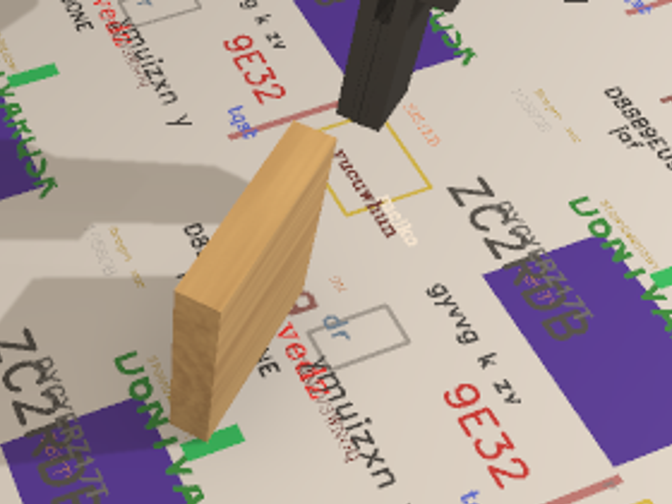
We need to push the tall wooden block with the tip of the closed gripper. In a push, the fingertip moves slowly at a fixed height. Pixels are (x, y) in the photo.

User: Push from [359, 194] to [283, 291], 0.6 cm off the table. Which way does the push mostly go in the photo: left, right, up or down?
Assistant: down

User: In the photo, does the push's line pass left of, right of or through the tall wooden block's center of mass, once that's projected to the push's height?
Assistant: Through it

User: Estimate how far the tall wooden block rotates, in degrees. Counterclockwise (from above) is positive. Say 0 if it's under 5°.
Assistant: 0
